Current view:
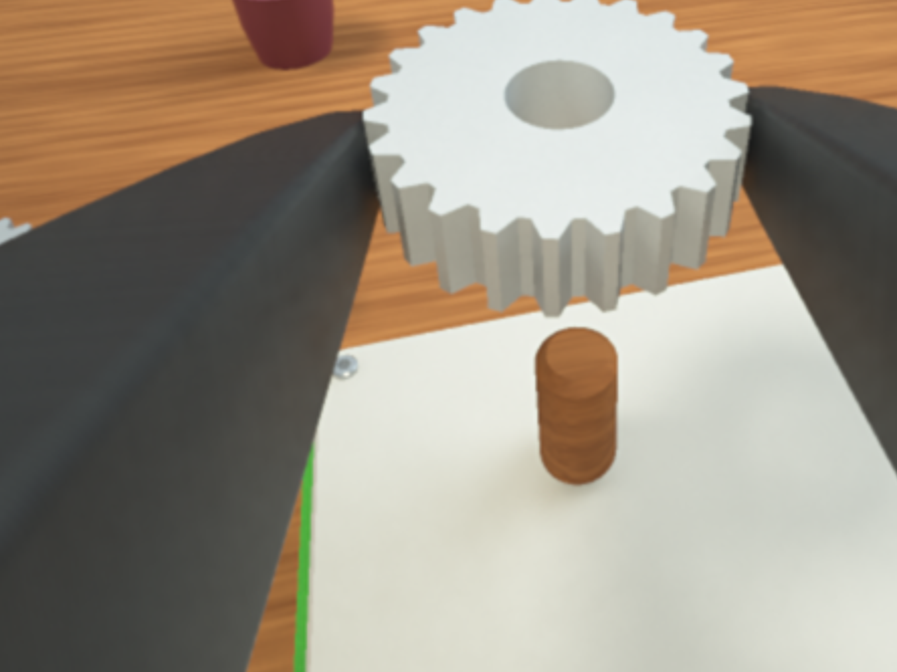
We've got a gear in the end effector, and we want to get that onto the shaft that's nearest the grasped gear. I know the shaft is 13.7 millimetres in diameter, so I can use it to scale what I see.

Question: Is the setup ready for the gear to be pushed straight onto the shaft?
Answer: Not yet. Tilt the gear's rear end 2.7° away from the camera, pivoting on its bottom. Shift the gear 1.6 mm right and 0.8 mm away from the camera. Then guide it straight on.
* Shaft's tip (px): (576, 352)
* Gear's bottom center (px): (560, 168)
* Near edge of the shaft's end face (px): (577, 378)
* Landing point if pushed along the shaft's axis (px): (566, 357)
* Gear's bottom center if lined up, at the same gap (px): (572, 164)
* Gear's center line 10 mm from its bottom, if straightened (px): (558, 109)
